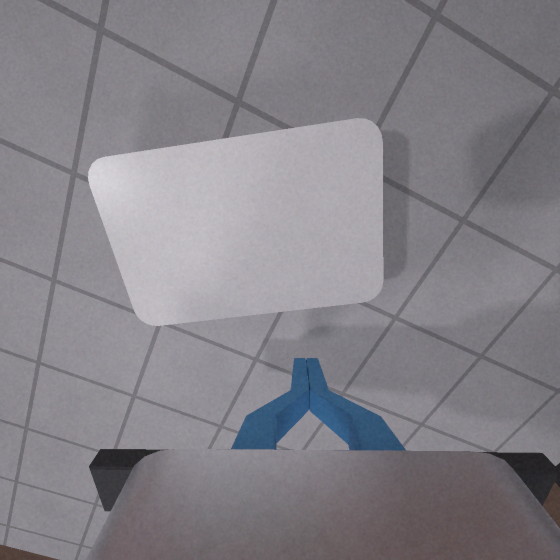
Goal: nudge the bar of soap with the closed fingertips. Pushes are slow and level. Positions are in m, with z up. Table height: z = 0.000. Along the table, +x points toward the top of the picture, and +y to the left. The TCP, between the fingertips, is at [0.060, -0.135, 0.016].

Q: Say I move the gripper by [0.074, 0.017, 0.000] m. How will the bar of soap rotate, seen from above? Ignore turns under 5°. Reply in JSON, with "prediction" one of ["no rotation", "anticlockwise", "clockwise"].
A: {"prediction": "anticlockwise"}

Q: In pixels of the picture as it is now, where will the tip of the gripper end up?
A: [265, 200]
